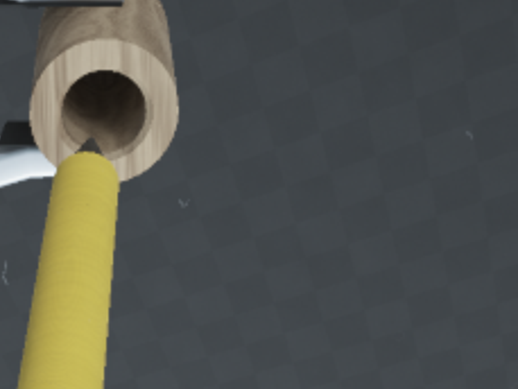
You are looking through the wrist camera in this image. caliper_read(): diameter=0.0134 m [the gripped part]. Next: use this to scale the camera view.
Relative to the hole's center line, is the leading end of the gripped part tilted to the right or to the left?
right
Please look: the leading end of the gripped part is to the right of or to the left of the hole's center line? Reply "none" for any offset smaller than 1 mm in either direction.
left
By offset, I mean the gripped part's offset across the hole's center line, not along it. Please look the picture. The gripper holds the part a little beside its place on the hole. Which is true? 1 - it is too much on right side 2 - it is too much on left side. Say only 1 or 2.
2
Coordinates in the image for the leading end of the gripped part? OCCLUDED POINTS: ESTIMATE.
[91, 139]
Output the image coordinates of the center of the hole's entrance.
[103, 115]
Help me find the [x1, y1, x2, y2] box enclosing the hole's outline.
[61, 72, 146, 155]
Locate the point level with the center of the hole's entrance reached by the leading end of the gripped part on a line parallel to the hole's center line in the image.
[91, 111]
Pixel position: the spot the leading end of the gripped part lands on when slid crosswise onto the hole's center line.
[103, 143]
